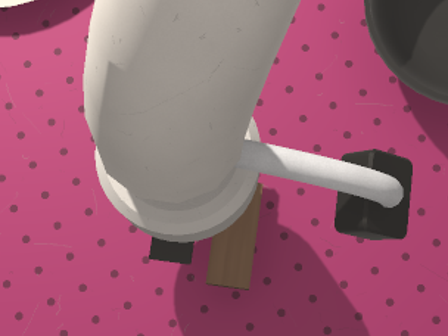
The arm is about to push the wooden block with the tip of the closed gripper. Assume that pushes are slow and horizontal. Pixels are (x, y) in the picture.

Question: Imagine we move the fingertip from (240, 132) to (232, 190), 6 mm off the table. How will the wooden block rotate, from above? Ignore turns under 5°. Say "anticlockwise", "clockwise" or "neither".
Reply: neither
